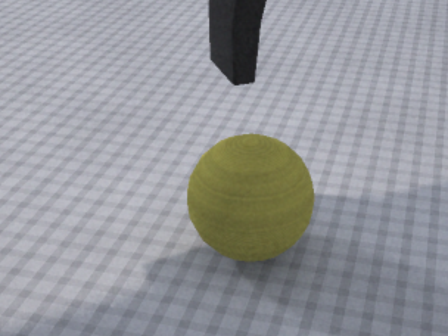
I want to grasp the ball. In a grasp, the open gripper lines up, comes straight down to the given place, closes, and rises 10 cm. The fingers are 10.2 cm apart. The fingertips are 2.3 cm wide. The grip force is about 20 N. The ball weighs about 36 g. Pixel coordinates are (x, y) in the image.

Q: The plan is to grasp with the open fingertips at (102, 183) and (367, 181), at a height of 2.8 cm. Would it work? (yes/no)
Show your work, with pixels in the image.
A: Way in: clear.
The fingers overlap it by 2.1 cm from their tips.
Width at the pads: 4.7 cm
Once gripped, the pads press on it about 10° from head-on.
Weight: about 36 g
Center of mass: (250, 197), 0.5 cm horizontally from the middle of where it's gripped
The pads can hold that.
Answer: yes
